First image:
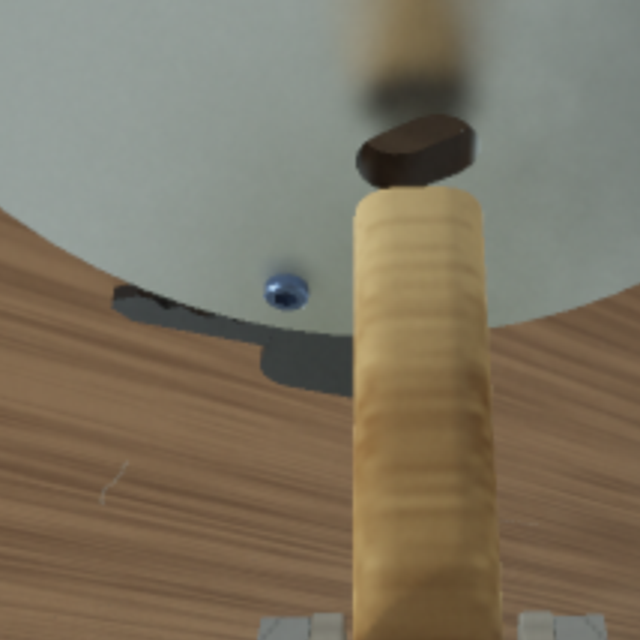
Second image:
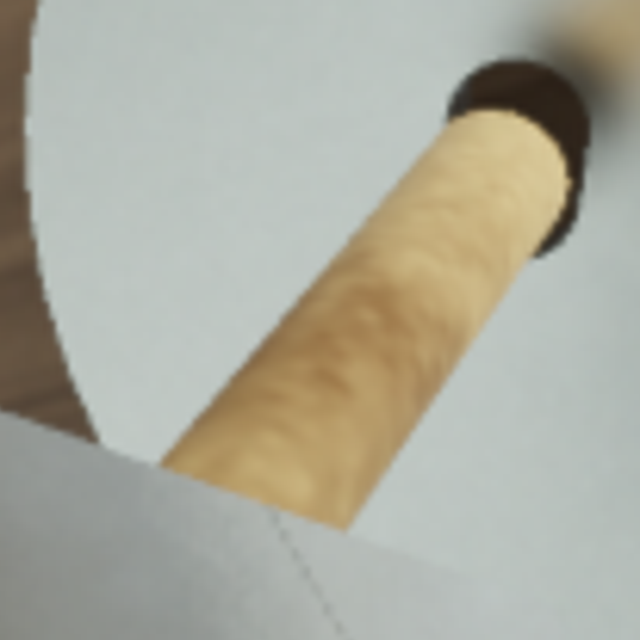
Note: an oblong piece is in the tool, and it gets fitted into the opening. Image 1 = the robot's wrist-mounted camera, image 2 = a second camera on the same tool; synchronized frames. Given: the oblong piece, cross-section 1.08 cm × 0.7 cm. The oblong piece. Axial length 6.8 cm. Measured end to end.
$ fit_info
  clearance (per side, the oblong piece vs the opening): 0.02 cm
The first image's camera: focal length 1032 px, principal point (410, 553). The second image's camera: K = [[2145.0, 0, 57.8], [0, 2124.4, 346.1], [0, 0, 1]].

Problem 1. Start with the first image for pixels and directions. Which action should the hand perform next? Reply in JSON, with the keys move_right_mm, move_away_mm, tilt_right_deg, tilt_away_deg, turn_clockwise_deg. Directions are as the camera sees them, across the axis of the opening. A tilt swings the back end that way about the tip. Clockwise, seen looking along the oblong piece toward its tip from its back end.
{"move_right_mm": -0.1, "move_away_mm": -0.2, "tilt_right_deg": -1, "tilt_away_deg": 0, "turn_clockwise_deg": -28}
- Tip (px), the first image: (418, 216)
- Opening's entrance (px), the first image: (417, 155)
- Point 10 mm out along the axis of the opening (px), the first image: (417, 250)
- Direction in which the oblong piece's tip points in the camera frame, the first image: [-0.01, -0.93, 0.37]
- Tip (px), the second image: (474, 206)
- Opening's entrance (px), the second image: (512, 162)
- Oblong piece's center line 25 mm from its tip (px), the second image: (297, 440)
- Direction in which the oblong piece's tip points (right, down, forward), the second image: [0.44, -0.43, 0.79]
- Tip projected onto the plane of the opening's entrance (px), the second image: (508, 161)
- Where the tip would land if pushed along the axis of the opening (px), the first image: (418, 156)
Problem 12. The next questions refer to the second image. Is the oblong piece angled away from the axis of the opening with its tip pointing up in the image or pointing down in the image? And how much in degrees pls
Up, 0.8 degrees
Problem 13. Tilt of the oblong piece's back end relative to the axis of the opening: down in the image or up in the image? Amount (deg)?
Down, 0.8 degrees
